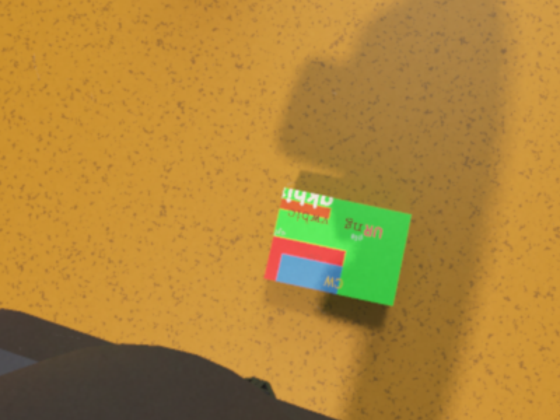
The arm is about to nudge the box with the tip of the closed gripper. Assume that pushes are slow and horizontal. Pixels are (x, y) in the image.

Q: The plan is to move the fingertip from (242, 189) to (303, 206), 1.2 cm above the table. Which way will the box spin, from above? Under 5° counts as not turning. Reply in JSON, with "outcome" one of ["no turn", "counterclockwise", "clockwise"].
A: {"outcome": "clockwise"}
